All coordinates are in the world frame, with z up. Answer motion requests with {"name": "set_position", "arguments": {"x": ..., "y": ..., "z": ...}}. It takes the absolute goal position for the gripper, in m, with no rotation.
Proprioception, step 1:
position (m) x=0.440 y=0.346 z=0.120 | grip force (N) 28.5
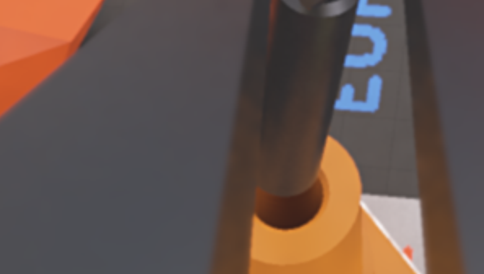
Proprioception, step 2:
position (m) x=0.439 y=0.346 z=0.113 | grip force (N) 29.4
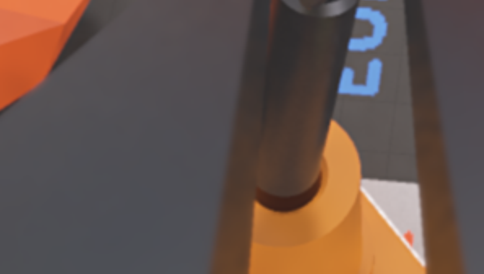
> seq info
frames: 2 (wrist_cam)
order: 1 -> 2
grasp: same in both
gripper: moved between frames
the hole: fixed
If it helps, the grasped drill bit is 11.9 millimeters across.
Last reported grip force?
29.4 N
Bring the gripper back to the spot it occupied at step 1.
{"name": "set_position", "arguments": {"x": 0.440, "y": 0.346, "z": 0.120}}
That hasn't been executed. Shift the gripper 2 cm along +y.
{"name": "set_position", "arguments": {"x": 0.439, "y": 0.366, "z": 0.113}}
